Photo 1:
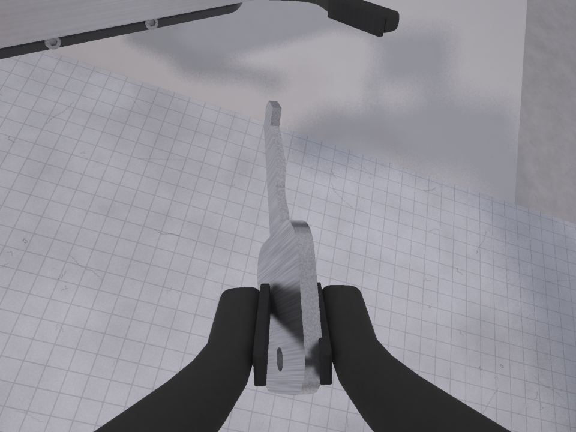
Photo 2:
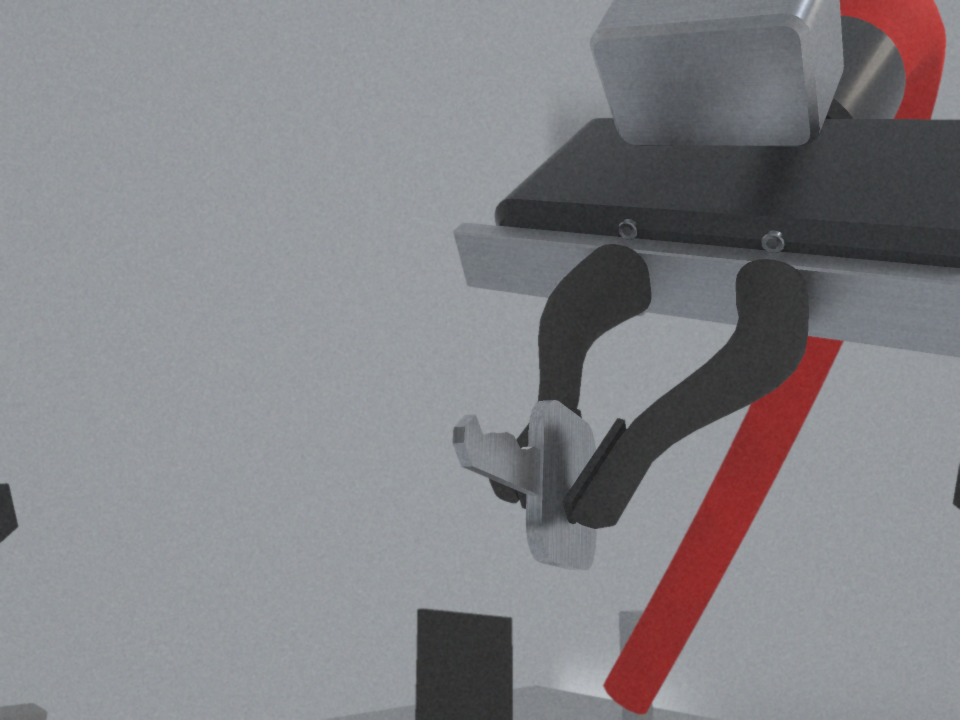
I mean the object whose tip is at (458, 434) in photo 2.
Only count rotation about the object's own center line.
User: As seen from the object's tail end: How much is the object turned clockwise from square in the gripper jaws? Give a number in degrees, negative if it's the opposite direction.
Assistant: 17
